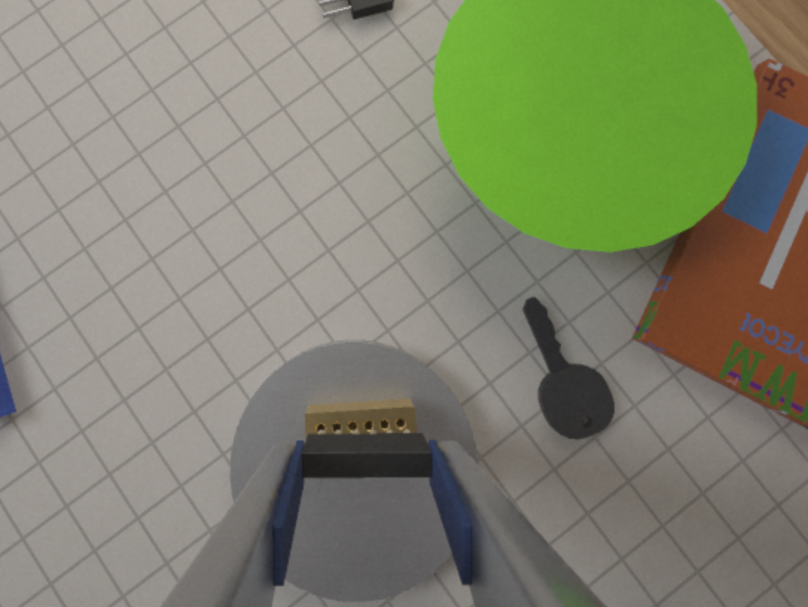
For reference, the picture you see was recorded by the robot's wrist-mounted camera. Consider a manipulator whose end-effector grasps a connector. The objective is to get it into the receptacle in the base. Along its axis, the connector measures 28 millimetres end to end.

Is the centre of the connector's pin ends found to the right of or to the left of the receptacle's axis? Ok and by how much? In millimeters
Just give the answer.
1.0 mm right
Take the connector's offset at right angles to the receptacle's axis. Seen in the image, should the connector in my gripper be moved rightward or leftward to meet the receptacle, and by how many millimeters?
Leftward, 1.0 mm
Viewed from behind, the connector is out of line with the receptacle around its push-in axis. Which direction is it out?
Clockwise
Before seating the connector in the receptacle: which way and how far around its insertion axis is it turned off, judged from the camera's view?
clockwise 3°
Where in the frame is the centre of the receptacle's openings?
[360, 426]
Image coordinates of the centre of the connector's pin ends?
[364, 433]
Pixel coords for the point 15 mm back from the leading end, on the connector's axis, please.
[365, 448]
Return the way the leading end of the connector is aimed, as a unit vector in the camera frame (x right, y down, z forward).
[0.01, 0.11, 0.99]
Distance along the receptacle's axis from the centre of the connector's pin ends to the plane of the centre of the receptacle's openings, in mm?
Hard to tell when looking along the axis: roughly 1 to 18 mm. A look from the side would settle it.
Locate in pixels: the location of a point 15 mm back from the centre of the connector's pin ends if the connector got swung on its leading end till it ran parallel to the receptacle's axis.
[365, 448]
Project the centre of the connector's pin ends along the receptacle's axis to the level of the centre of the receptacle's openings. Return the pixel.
[363, 424]
